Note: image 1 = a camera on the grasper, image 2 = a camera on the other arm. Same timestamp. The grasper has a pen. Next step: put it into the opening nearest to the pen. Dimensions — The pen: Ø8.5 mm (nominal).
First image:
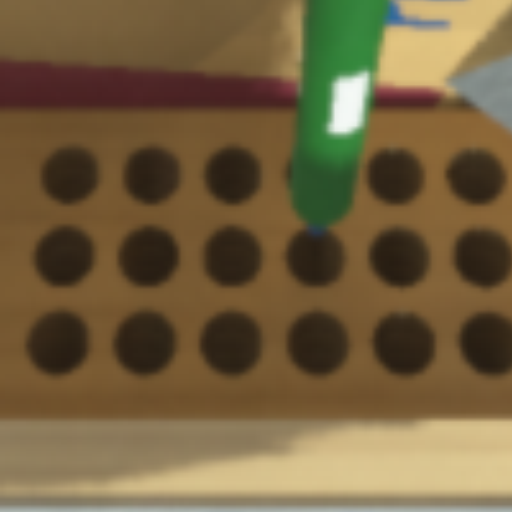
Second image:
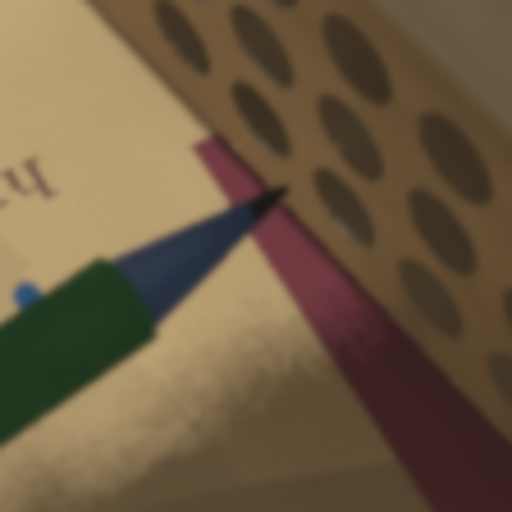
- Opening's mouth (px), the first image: (316, 256)
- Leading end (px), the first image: (316, 236)
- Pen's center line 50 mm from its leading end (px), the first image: (334, 97)
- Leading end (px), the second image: (287, 187)
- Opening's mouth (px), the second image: (349, 137)
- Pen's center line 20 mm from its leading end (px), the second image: (99, 317)
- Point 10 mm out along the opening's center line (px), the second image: (259, 200)
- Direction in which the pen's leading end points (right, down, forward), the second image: [0.78, -0.56, 0.30]
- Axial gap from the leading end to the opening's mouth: 7 mm
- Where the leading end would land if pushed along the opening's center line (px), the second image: (351, 143)
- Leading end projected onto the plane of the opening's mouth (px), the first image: (314, 252)
